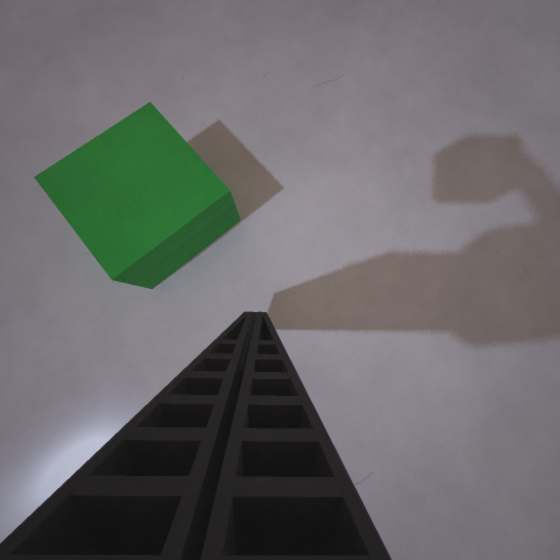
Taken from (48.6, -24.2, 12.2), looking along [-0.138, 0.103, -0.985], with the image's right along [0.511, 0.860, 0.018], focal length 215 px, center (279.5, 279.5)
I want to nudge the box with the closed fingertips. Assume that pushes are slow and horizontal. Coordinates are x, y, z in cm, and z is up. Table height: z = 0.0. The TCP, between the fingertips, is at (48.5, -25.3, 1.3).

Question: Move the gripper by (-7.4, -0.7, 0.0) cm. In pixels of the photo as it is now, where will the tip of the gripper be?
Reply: (176, 213)

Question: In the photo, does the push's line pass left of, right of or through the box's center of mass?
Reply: Right of it

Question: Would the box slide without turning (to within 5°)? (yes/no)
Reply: no
